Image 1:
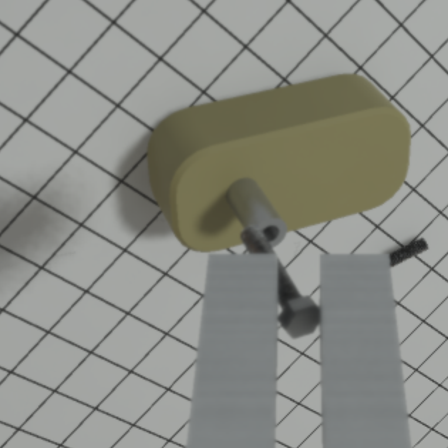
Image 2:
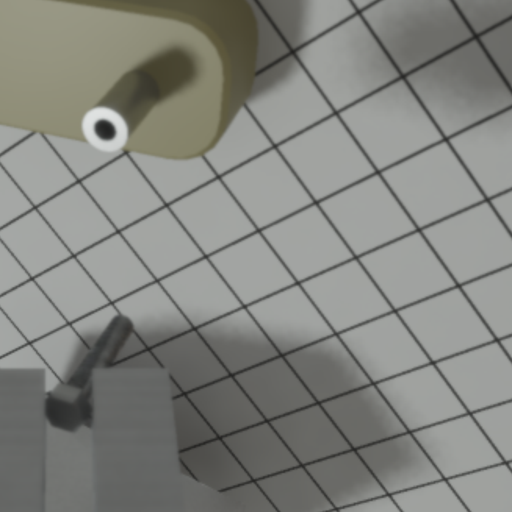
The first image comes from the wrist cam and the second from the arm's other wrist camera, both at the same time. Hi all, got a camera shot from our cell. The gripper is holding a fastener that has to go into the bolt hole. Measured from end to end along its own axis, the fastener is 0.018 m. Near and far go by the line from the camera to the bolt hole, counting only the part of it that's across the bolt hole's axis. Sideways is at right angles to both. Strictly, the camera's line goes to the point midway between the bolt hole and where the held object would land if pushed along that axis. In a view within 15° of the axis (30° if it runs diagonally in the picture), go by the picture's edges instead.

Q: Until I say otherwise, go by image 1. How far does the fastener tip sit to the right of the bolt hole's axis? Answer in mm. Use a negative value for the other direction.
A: -2.3
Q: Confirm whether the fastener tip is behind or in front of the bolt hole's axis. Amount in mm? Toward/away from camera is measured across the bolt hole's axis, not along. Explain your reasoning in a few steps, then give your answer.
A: Image 1: tip at [250, 233], bolt hole at [269, 233]
Image 2: tip at [123, 324], bolt hole at [105, 130]
Let g be the gap along the axis, d the offset away from image 1's camera, and s the offset to the right in image 1
s ≈ -2.3 mm
In image 1 it looks -1.5 mm out along the axis: 0.68 g + 0.74 d + 0.01 s = -1.5
In image 2 it looks 16.0 mm out along the axis: 0.57 g - 0.43 d + 0.7 s = 16.0
Solving: g = 17.4 mm, d = -17.9 mm
Answer: in front, 17.9 mm
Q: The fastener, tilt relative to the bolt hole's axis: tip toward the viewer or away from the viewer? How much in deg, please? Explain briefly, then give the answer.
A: If it were straight, the fastener would be seen about 42° from end-on
It's seen about 44° from end-on
Its tail end leans 44 - 42 = 2° away from the viewer, so its tip points toward the viewer
Answer: toward, 2 degrees
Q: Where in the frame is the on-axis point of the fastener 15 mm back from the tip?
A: [295, 307]
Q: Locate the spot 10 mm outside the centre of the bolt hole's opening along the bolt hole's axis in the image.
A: [294, 271]
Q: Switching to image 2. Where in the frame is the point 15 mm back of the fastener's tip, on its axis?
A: [73, 398]
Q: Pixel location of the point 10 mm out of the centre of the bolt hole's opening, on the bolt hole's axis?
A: [73, 166]
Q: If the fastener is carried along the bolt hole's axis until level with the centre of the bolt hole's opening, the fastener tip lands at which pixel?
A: [170, 248]
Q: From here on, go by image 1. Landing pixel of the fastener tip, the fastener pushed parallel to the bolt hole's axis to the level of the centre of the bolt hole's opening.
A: [207, 165]
